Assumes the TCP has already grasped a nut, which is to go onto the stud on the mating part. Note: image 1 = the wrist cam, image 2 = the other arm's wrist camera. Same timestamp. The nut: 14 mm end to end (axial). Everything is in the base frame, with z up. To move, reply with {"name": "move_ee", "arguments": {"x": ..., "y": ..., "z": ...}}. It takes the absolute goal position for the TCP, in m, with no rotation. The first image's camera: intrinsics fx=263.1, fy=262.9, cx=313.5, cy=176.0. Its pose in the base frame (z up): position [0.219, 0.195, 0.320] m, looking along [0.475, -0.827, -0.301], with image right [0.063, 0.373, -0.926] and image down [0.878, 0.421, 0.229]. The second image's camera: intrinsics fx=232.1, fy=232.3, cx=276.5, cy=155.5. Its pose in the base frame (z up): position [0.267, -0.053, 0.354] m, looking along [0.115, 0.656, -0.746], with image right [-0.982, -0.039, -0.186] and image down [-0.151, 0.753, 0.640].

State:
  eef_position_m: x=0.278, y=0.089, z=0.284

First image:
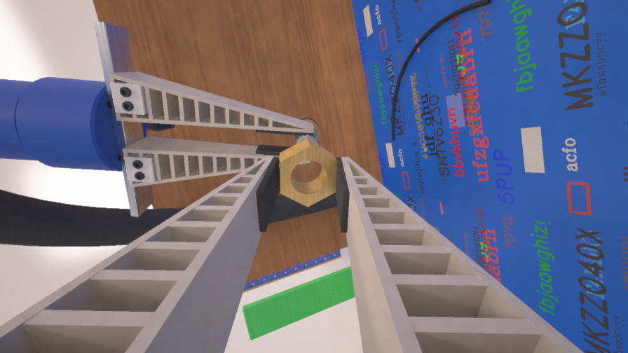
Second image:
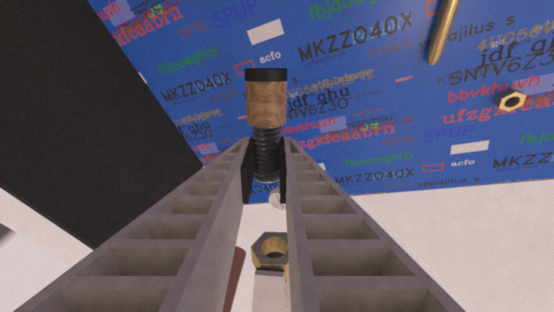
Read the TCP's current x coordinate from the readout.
0.278 m
